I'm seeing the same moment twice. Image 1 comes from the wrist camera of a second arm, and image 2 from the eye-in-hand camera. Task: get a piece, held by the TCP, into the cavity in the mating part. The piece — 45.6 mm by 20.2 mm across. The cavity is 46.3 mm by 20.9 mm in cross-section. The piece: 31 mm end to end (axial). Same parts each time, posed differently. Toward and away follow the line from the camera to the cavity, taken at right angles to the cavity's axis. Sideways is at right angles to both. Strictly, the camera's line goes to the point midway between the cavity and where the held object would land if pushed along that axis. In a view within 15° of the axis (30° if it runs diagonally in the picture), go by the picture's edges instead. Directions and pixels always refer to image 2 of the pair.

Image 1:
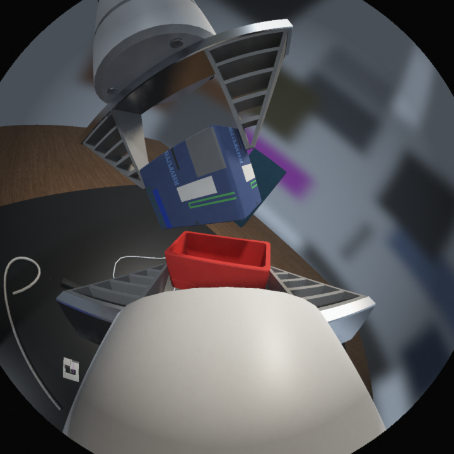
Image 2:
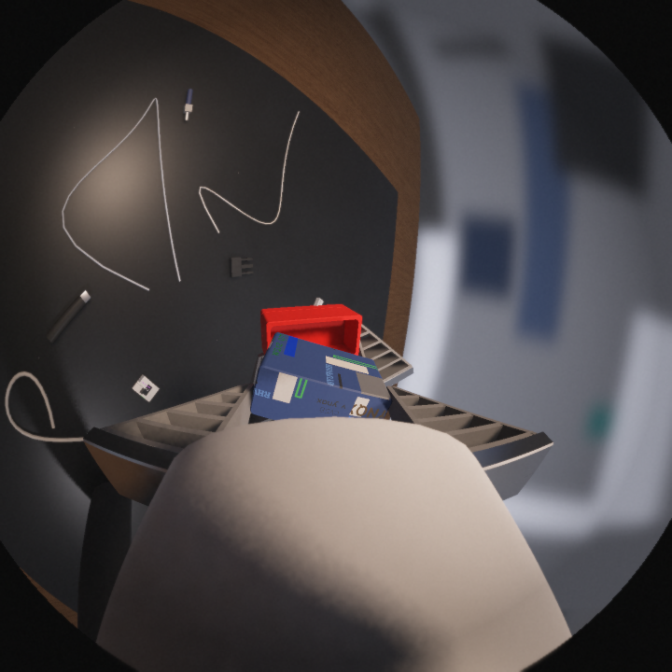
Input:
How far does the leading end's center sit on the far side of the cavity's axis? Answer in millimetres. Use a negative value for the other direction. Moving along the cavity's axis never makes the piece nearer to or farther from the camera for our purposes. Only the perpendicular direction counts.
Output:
+0.2
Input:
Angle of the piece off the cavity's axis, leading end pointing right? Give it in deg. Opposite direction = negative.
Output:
+15
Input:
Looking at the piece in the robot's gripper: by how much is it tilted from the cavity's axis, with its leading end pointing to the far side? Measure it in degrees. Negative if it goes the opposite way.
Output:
+13
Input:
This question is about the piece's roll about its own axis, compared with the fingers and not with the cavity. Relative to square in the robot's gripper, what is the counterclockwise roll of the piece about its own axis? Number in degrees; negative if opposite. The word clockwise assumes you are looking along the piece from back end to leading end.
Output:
-16
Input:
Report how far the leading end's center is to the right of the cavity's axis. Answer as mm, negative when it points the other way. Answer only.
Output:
-6.1

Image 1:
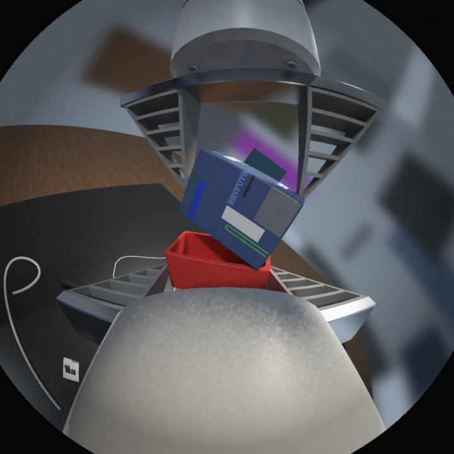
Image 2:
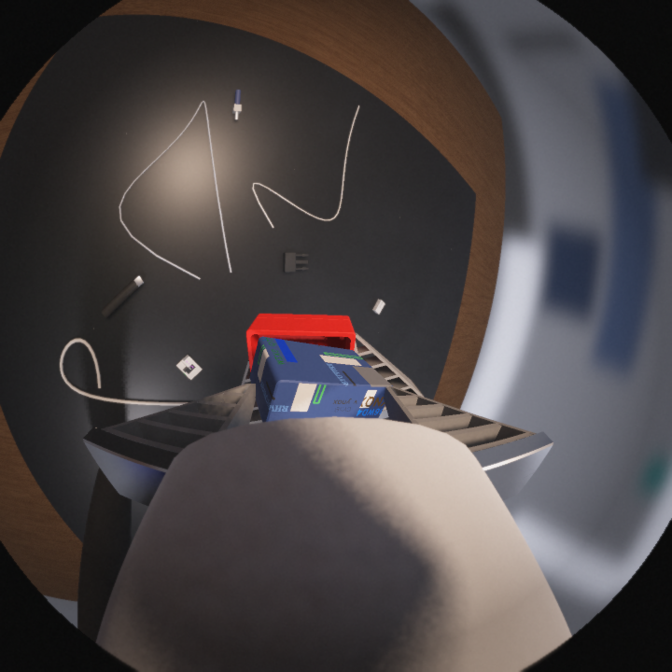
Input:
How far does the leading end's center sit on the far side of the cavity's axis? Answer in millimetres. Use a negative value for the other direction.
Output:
-1.0
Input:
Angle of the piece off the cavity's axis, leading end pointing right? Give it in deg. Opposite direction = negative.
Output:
-22
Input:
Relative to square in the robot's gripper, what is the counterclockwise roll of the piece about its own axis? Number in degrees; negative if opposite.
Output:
-18
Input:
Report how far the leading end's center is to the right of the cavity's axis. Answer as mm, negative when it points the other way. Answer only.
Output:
+2.5
